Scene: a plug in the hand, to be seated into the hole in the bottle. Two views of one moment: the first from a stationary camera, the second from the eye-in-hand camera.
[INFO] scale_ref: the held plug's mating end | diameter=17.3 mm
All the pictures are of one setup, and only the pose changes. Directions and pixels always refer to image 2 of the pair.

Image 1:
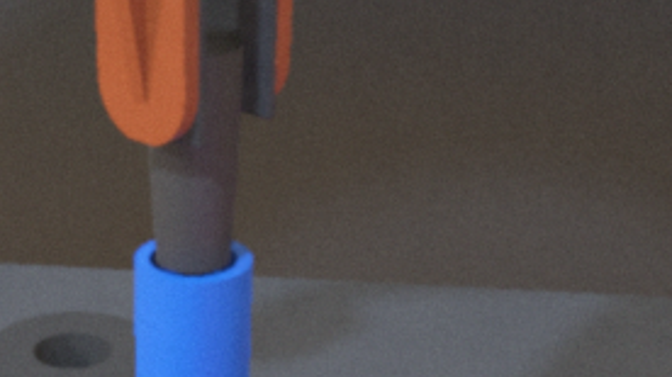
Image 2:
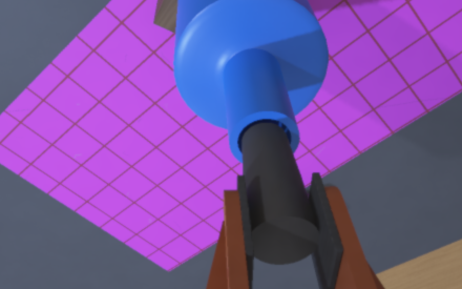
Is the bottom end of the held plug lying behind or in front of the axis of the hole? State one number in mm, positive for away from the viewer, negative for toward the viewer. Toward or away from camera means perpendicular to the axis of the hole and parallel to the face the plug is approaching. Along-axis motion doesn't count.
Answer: 0.0

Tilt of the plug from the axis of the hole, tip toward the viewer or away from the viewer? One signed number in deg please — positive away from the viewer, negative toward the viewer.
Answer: 0

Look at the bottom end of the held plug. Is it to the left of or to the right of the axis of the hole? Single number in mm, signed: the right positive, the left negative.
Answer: 0.0

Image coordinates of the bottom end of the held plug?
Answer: (264, 141)

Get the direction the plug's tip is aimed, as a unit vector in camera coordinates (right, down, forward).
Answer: [-0.01, -0.63, 0.78]

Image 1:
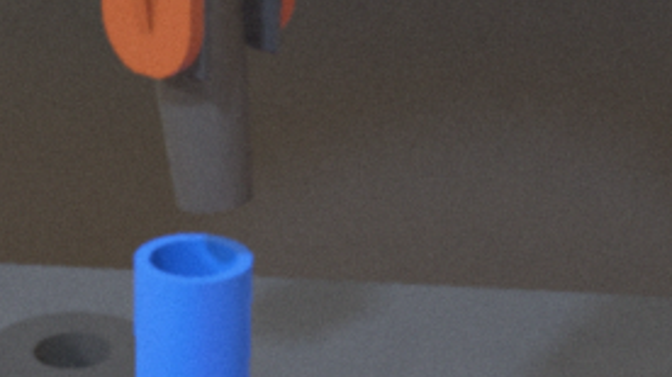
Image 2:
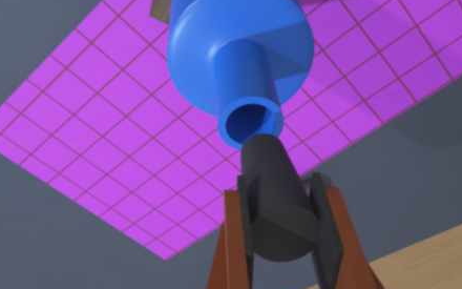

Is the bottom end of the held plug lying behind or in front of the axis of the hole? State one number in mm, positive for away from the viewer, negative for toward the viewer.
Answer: +3.5

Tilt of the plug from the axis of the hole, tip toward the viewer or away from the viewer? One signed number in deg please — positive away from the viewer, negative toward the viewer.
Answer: +10

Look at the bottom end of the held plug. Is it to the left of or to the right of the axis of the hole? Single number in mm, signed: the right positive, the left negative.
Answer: +2.3

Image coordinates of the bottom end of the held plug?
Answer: (262, 153)

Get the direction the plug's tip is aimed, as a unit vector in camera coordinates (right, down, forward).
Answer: [-0.02, -0.49, 0.87]

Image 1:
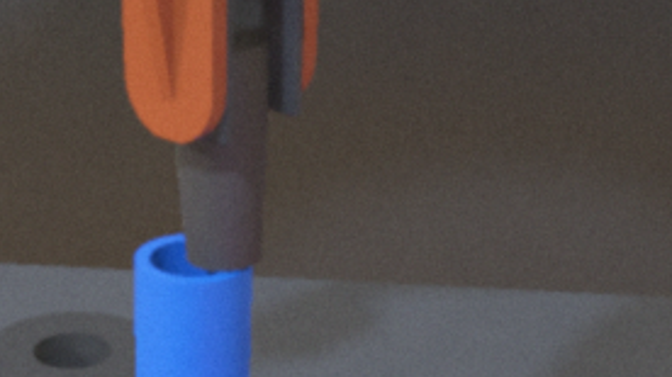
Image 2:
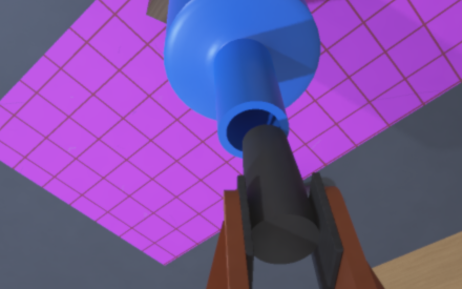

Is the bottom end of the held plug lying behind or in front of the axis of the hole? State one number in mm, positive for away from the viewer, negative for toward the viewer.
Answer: +5.2

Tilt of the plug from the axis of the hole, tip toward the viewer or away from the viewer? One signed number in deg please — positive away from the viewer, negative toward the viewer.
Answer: +2

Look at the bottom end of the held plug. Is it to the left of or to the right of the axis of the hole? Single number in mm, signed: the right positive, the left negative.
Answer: +3.0

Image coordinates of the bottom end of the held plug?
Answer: (264, 143)

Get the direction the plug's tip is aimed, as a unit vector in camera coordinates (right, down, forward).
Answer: [0.00, -0.60, 0.80]
